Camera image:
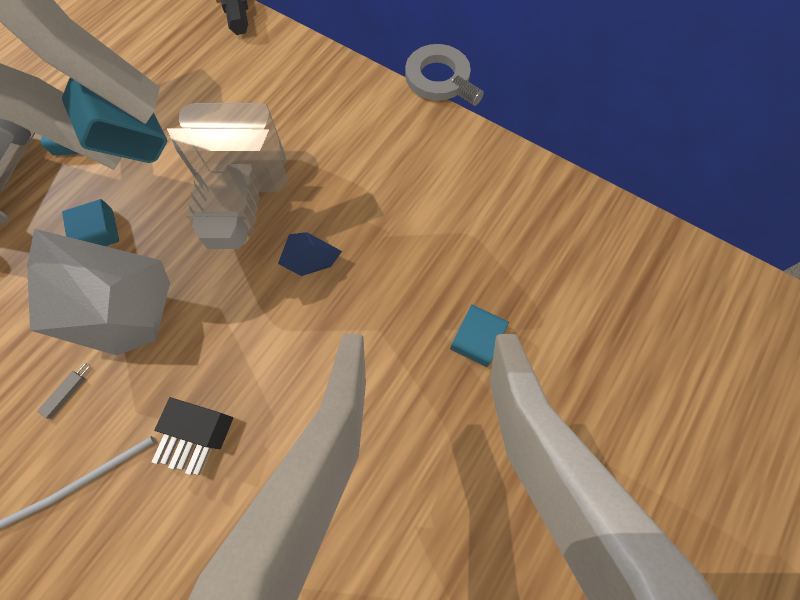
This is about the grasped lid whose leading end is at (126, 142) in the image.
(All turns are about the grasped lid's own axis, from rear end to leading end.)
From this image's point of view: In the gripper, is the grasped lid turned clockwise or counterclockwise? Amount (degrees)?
7° counterclockwise
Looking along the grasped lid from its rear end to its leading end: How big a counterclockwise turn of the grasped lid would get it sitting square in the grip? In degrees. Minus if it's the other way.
7
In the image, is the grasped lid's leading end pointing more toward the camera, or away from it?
toward
